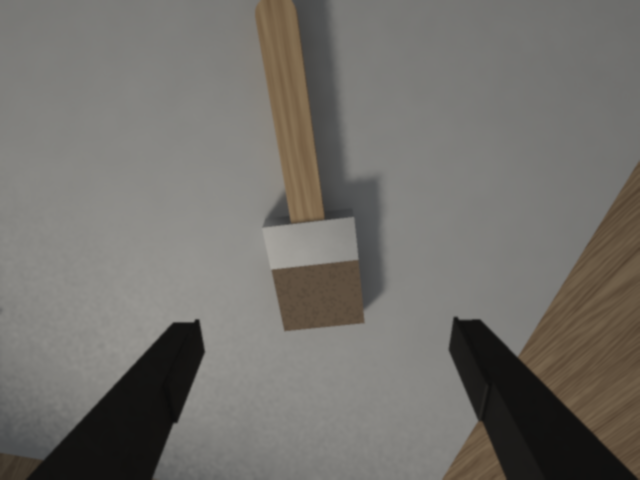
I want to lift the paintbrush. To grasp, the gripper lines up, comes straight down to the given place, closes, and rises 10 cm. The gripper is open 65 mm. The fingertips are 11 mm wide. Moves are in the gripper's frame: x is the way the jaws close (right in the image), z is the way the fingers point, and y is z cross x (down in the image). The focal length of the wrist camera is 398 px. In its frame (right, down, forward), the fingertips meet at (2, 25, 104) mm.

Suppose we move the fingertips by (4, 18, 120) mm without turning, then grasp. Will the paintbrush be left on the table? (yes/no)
yes

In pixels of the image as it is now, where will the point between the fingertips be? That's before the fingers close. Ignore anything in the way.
(332, 220)

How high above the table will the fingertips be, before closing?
7 mm
